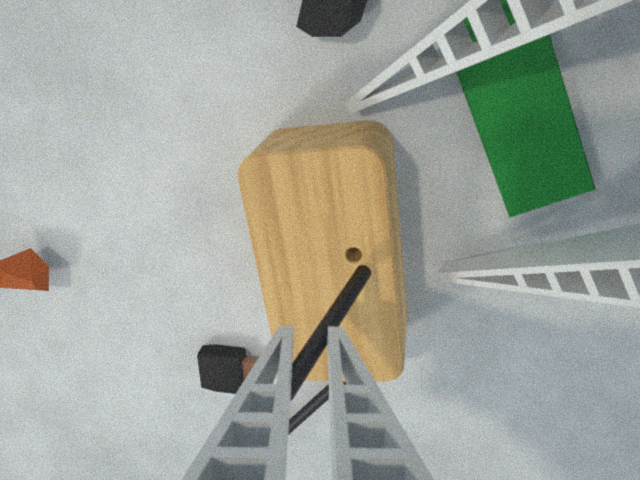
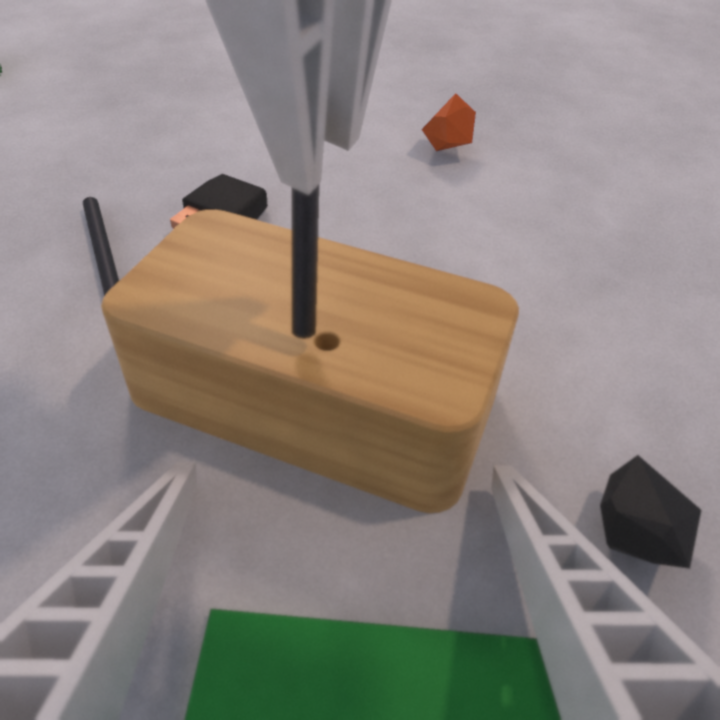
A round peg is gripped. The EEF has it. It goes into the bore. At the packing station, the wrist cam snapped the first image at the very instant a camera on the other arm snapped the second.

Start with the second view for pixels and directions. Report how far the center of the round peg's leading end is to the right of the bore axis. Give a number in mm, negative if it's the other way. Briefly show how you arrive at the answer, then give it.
Tip at (303,334), bore at (327,341)
Gap along the axis ≈ 3.5 mm
Pushed straight in, it lands at (304,346)
Its miss has a component of 23.0 px to the left
Scale that way ≈ 5.01 px/mm
Offset = 23.0 / 5.01 = 4.6 mm
So: -4.6
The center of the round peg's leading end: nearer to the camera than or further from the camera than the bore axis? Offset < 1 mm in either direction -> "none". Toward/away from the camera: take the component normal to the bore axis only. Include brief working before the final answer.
The second view: tip at (303,334), bore at (327,341)
The first view: tip at (364,270), bore at (353,255)
Let g be the gap along the axis, d the offset away from the second view's camera, and s the offset to the right in the second view
s ≈ -4.6 mm
In the second view it looks 1.3 mm out along the axis: 0.71 g + 0.7 d + 0.02 s = 1.3
In the first view it looks 4.4 mm across the axis (right is positive): -0.7 d - 0.71 s = 4.4
Solving: g = 3.6 mm, d = -1.6 mm
So: Nearer
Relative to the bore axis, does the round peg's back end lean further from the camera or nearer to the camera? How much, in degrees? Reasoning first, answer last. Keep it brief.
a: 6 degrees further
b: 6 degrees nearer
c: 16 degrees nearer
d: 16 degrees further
If it were straight, the round peg would be seen about 46° from end-on
It's seen about 62° from end-on
Its back end leans 62 - 46 = 16° further from the camera, so its tip points nearer to the camera
So: d
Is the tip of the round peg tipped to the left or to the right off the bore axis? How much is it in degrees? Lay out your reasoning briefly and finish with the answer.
Tip at (303,334)
20 mm back along its center line: (304,235)
If it were straight, that would be at (300,251)
The difference has a component of 3.9 px to the right
At about 5.68 px/mm, that's 3.9 / 5.68 = 0.7 mm
Its back end leans asin(0.7 / 20) = 2° that way, so its tip points to the left
So: Left, 2 degrees
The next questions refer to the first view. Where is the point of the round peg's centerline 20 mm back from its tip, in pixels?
(337,311)
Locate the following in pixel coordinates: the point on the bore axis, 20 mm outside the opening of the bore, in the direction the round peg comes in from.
(344,289)
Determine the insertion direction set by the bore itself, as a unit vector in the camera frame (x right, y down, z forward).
[0.18, -0.44, 0.88]
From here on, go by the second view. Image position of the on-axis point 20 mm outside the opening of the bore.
(327,261)
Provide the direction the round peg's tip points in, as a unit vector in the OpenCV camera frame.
[-0.05, 0.87, 0.50]
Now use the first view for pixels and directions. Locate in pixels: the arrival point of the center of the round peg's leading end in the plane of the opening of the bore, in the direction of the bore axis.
(365,264)
